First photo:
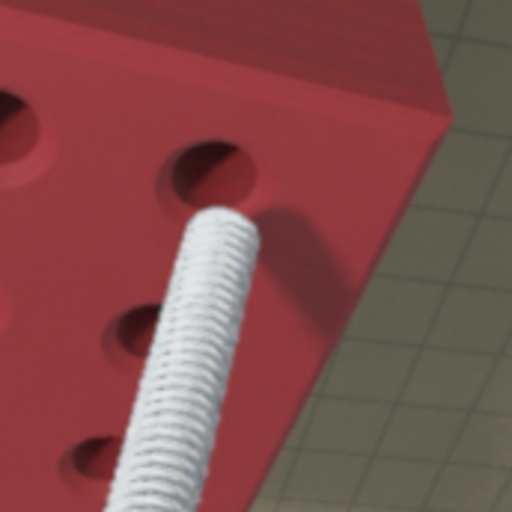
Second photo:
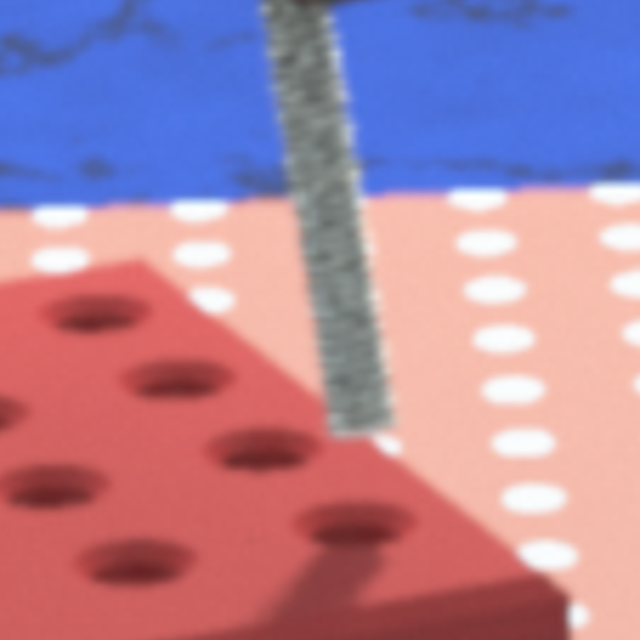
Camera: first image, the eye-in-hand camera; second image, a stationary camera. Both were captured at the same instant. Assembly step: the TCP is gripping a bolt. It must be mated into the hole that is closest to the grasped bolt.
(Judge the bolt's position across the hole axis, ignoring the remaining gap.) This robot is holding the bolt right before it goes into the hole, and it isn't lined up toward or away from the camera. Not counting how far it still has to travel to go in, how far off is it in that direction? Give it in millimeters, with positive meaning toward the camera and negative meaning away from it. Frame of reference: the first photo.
+1.0 mm

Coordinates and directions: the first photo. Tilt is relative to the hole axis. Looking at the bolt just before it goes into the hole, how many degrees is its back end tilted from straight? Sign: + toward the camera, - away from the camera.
+2.0°

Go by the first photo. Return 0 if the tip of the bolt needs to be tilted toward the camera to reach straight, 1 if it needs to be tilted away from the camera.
0

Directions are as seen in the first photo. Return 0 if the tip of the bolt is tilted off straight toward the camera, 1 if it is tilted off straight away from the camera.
1

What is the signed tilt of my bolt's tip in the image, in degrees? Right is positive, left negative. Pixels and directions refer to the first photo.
13.2°

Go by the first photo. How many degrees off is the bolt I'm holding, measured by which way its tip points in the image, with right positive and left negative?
13.2°
